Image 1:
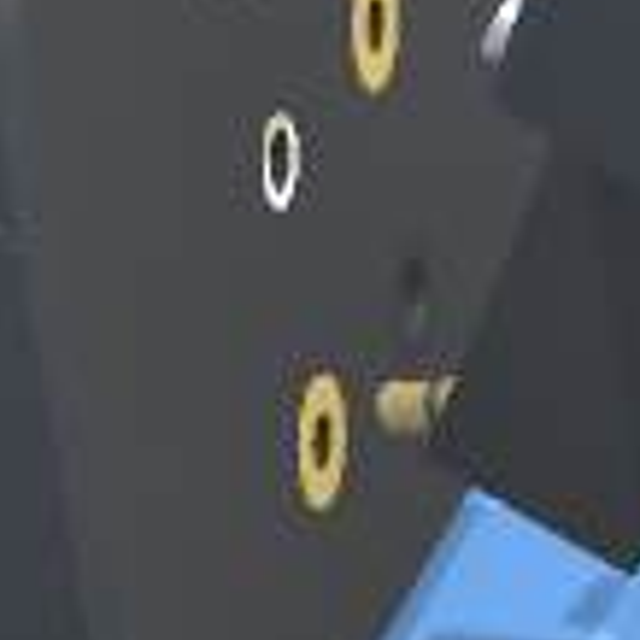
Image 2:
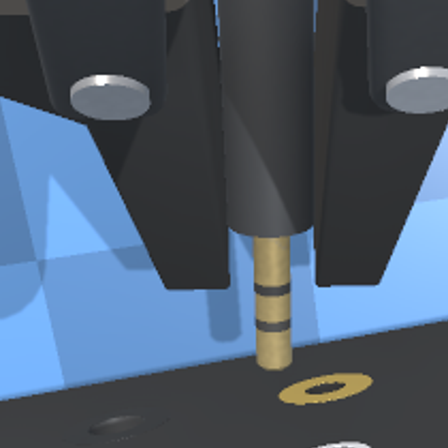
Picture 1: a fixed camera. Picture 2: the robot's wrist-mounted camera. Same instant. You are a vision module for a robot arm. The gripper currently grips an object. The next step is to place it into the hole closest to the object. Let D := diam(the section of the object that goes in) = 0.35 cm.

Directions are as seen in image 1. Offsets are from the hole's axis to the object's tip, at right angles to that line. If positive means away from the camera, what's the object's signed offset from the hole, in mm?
+3.8 mm

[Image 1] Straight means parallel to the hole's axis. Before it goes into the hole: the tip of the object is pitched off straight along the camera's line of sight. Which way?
Away from the lens

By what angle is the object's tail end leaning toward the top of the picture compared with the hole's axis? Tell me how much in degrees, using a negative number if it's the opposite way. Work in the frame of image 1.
+4
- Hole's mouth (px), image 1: (321, 441)
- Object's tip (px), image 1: (385, 407)
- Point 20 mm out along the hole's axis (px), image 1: (599, 452)
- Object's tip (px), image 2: (274, 366)
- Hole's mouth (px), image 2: (325, 388)
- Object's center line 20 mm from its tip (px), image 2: (269, 154)
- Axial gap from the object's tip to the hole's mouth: 3.2 mm
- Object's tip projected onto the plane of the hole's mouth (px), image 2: (280, 397)
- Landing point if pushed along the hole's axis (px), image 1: (341, 405)
